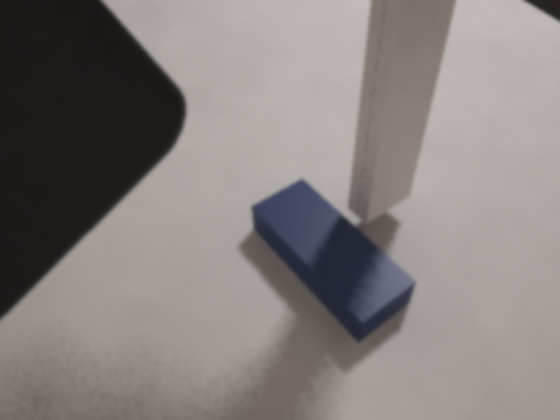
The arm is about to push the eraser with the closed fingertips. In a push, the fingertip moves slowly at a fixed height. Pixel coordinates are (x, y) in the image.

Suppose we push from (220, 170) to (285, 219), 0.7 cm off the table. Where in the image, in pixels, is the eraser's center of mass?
(327, 252)

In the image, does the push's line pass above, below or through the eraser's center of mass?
Through it

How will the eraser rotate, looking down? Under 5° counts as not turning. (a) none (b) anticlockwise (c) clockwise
a
